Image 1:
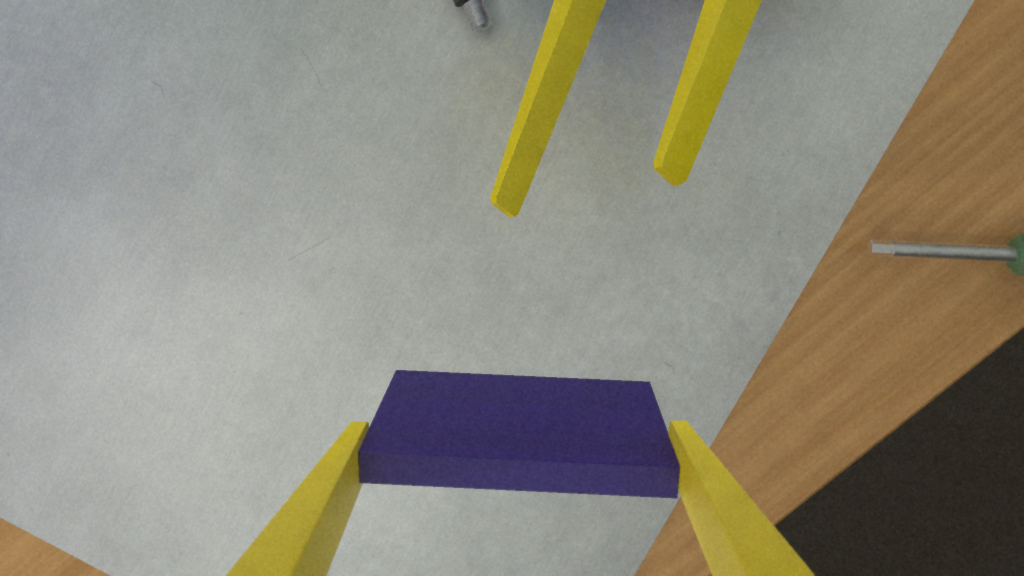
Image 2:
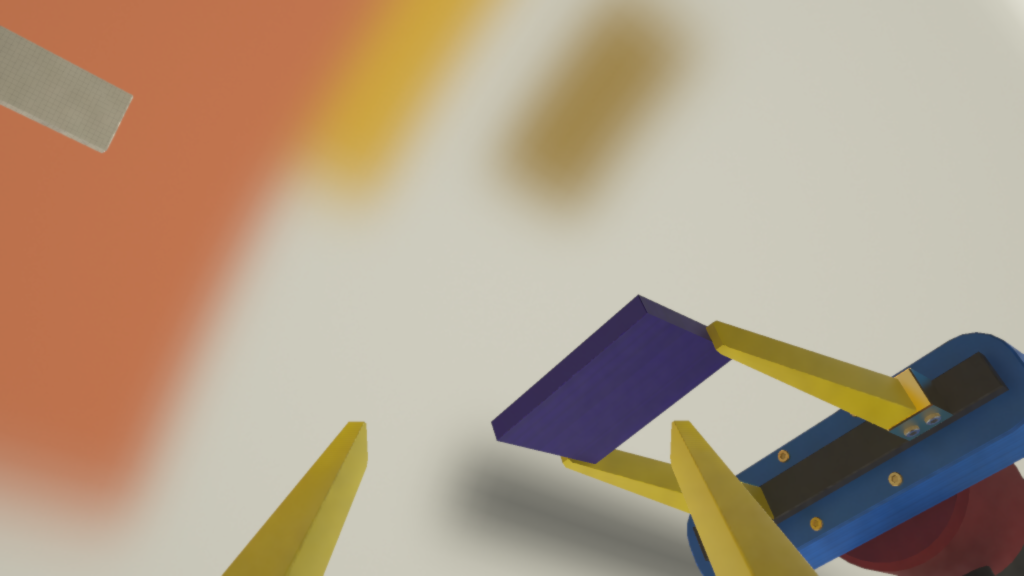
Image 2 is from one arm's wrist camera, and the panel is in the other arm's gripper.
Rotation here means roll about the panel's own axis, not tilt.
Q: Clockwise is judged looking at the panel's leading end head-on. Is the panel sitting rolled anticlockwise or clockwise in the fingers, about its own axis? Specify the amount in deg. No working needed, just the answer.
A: 3° anticlockwise
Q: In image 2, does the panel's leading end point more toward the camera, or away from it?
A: Toward
